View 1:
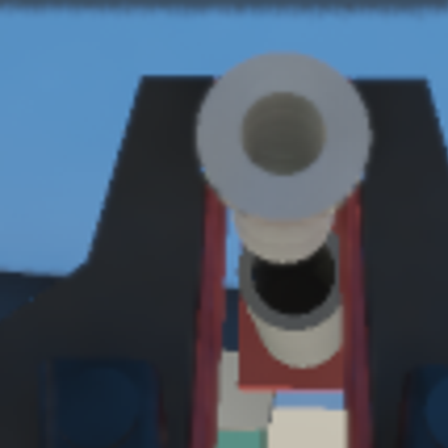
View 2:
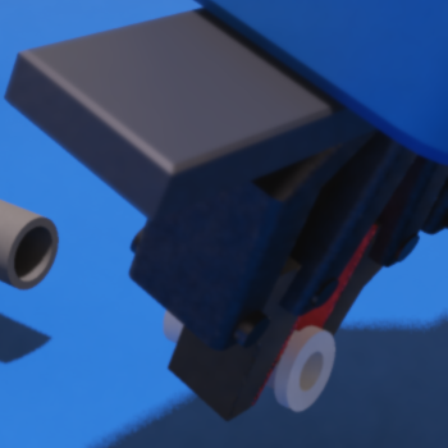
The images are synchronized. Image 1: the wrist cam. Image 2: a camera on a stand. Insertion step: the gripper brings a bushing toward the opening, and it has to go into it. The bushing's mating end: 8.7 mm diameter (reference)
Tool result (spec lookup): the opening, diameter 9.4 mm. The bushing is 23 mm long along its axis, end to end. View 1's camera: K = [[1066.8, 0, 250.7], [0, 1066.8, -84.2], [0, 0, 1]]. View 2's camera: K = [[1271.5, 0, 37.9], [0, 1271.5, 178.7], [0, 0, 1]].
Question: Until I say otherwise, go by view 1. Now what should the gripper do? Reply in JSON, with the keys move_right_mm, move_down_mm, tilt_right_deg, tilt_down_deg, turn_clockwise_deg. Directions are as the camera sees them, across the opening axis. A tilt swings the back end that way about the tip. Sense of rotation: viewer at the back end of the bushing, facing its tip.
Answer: {"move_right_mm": 0.0, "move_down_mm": -0.3, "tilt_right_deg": -2, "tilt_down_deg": 0, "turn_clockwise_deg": 0}
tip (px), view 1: [282, 210]
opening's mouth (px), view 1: [293, 271]
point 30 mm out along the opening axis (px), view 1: [282, 206]
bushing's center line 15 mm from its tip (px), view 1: [283, 163]
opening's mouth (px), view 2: [33, 253]
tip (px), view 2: [181, 313]
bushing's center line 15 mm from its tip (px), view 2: [265, 350]
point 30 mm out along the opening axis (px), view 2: [184, 316]
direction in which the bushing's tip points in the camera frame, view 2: [-0.72, -0.28, 0.64]
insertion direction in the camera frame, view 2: [-0.75, -0.27, 0.61]
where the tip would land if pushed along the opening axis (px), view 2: [33, 252]
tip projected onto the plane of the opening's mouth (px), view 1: [293, 273]
